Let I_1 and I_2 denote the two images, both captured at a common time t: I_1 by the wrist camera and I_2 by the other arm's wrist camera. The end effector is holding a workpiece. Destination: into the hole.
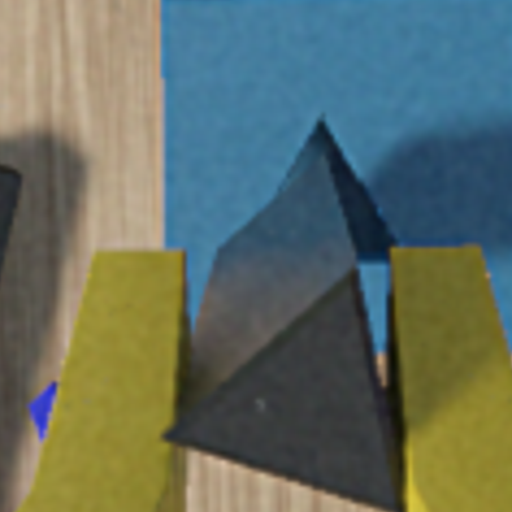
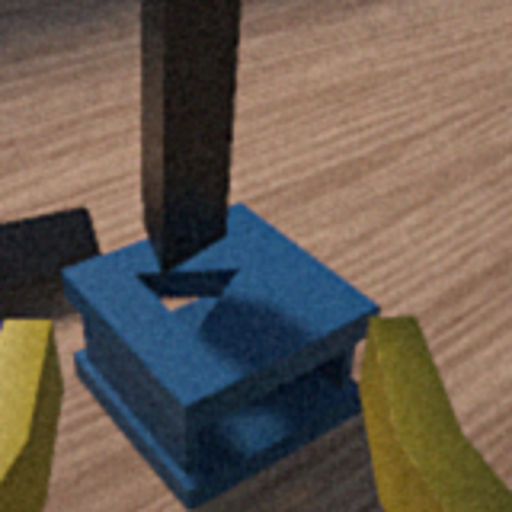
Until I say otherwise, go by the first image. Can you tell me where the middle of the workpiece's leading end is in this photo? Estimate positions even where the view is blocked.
(298,231)
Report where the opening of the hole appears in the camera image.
(322,213)
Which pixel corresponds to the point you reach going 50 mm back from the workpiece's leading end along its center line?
(302,299)
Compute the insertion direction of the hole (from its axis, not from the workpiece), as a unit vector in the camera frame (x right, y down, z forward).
[0.04, -0.03, 1.00]
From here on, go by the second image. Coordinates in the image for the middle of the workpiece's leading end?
(176,247)
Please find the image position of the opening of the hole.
(189,290)
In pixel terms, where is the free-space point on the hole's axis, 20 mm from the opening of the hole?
(188,213)
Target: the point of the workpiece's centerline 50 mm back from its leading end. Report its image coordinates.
(181,24)
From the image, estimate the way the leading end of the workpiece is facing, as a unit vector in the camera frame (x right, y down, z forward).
[-0.05, 0.80, 0.60]
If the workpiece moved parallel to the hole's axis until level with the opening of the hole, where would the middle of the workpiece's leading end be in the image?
(177,285)
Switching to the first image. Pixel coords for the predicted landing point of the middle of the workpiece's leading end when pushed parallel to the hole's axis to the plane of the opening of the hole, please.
(301,221)
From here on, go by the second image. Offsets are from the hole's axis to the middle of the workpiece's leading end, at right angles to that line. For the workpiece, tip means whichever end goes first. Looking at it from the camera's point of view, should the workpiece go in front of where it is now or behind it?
front
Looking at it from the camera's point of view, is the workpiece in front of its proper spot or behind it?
behind
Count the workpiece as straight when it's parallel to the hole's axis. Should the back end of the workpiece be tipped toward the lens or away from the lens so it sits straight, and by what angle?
Away from the lens, 3°
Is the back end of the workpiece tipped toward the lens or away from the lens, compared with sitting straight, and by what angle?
Toward the lens, 3°
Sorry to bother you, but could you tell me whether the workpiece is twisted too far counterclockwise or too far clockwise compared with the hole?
Clockwise
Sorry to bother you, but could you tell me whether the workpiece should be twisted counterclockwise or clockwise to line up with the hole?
Counterclockwise
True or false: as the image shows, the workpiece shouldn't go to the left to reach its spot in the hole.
True
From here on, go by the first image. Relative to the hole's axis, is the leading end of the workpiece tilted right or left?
Left
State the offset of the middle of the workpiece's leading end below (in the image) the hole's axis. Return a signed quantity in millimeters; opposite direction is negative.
+1.0
